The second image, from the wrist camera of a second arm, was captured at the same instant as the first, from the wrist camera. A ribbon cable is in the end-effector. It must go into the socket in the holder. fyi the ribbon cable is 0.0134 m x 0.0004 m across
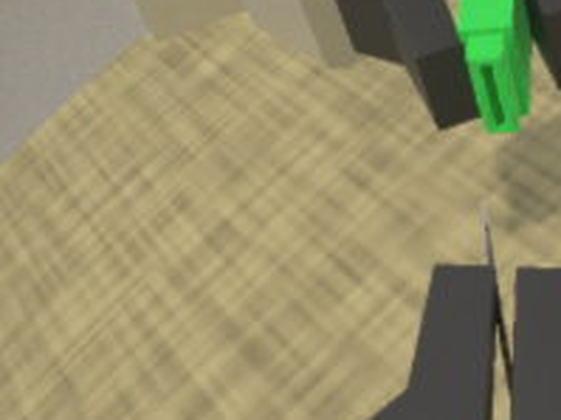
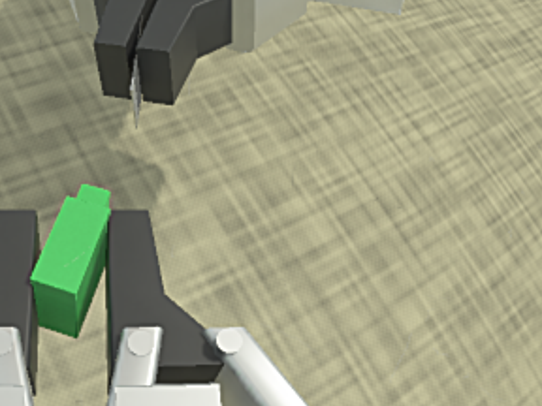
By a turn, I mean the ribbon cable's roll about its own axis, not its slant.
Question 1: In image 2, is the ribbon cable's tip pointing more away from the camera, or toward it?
Toward

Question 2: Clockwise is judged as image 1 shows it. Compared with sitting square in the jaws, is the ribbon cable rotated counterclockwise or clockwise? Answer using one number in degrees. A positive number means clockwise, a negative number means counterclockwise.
-1
